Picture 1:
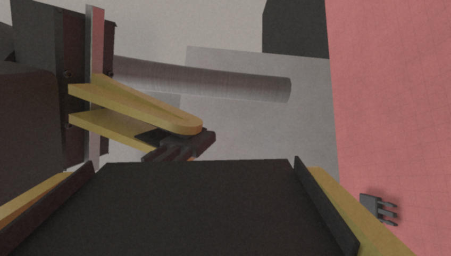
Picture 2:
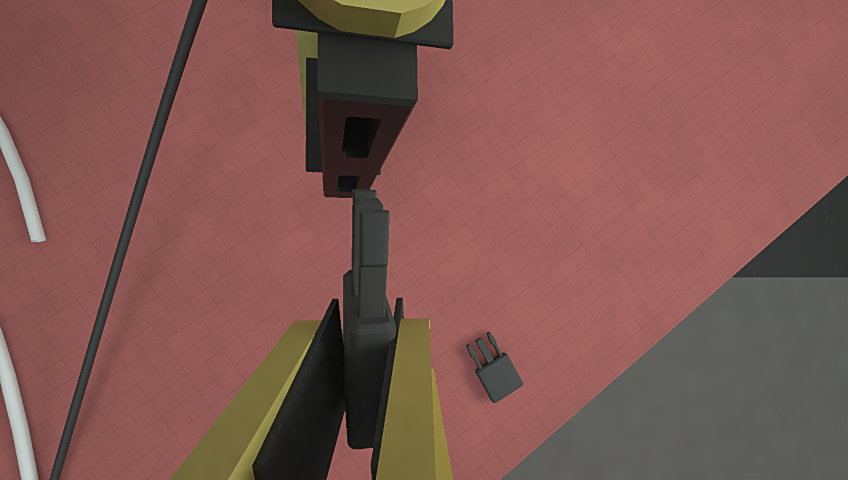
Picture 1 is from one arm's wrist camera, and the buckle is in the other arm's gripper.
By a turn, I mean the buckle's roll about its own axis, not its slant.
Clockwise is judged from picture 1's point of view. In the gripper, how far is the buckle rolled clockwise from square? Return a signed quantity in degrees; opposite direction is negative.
-14

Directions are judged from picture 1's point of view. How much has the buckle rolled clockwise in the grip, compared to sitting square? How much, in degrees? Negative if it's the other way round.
-14
